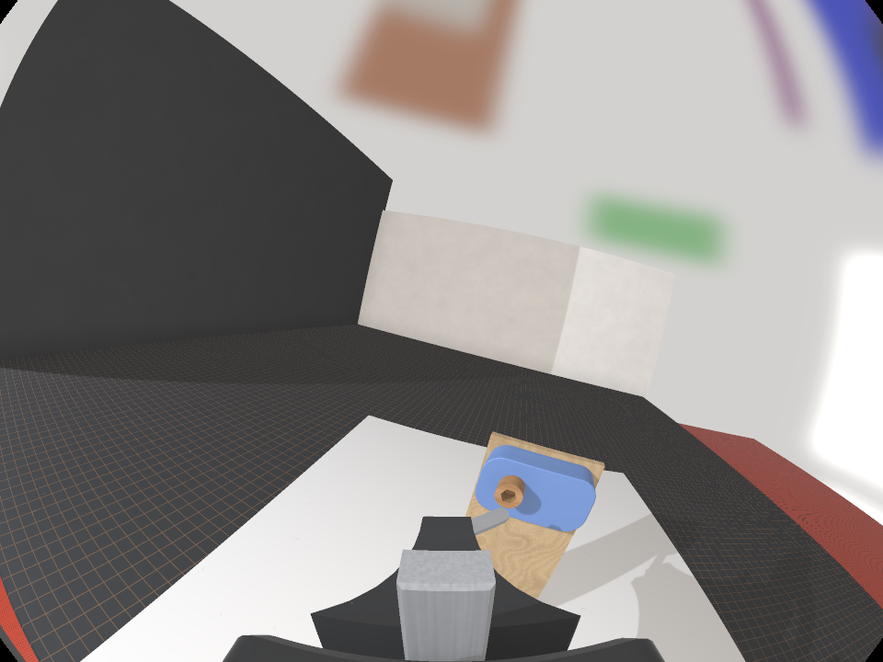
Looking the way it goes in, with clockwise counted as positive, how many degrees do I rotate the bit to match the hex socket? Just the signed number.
+13.2
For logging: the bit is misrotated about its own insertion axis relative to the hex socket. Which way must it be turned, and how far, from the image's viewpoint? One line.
clockwise 13.2 degrees
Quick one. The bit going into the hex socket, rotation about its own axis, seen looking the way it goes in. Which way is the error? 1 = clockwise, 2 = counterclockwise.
2
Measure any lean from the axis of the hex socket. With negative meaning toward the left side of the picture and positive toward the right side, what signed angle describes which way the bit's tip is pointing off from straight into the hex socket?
+31.9°
